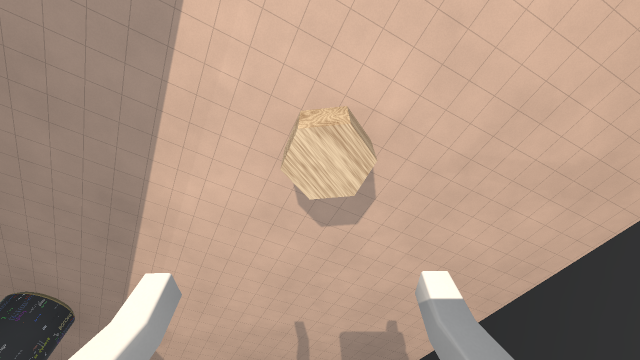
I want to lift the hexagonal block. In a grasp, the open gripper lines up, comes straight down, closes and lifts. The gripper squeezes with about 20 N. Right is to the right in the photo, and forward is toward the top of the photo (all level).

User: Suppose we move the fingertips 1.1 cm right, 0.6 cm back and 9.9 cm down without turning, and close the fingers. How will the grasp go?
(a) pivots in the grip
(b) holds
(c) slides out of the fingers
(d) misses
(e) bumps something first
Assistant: b

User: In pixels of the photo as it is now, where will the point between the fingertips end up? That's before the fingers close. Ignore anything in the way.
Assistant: (324, 159)

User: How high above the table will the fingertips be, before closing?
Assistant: 2.4 cm

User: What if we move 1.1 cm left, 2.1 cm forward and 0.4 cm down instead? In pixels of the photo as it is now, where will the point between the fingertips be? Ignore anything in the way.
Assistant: (262, 237)

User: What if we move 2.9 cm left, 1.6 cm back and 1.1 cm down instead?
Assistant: (232, 284)
